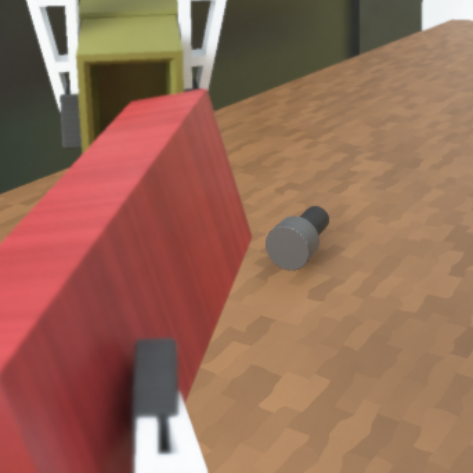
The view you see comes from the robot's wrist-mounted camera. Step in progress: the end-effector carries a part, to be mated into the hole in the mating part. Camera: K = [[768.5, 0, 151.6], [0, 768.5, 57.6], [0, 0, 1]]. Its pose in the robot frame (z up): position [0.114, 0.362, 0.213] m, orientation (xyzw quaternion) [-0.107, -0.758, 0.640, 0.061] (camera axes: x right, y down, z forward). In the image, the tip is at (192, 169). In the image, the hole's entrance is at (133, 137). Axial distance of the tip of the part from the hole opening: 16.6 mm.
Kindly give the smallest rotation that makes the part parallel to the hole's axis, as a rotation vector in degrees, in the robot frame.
[2, 3, 21]
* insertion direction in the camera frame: [-0.03, -0.33, 0.94]
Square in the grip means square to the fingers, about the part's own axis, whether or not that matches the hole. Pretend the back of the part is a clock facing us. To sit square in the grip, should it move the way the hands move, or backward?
It should move the way the hands move, 16°.
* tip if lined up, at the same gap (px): (133, 166)
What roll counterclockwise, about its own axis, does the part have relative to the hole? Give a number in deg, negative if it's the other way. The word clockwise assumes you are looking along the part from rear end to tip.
16
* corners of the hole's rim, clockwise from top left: (89, 66), (170, 63), (174, 203), (98, 206)
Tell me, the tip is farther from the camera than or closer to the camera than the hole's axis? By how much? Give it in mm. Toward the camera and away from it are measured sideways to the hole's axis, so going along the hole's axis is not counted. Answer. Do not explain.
farther, 2.1 mm
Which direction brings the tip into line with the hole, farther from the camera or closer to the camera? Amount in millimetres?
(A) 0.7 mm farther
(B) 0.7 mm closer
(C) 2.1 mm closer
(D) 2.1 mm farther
C
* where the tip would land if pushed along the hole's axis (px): (187, 139)
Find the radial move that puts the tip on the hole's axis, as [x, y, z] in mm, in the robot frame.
[13.9, -2.9, 1.4]
